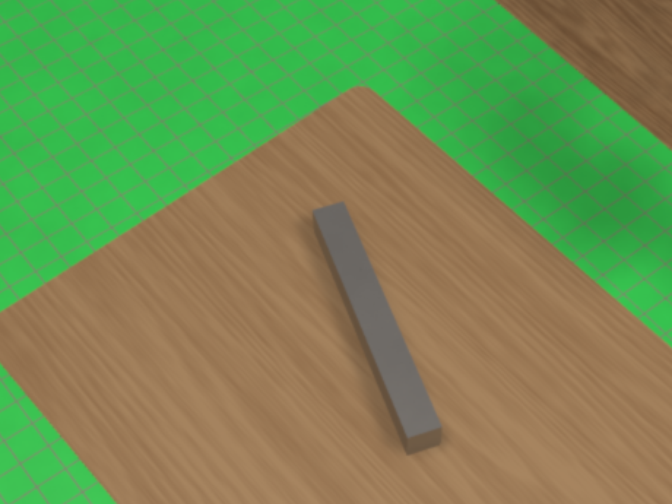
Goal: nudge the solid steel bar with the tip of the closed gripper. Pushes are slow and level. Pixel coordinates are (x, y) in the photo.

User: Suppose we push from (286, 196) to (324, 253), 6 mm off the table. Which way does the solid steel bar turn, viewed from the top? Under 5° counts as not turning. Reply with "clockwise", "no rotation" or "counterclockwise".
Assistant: no rotation
